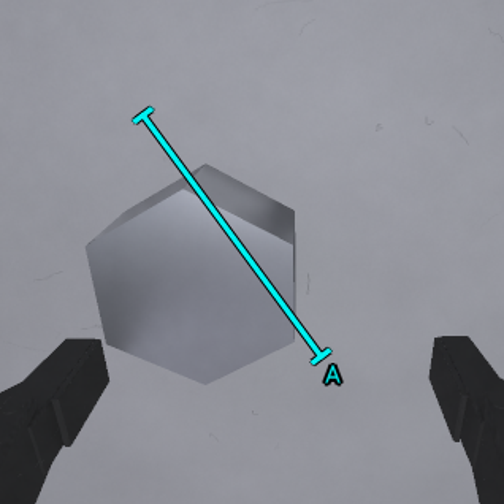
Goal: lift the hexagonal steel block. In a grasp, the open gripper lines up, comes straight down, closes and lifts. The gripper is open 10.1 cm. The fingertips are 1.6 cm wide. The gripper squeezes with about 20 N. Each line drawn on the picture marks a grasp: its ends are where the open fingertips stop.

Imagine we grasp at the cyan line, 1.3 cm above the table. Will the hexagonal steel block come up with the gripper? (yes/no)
yes
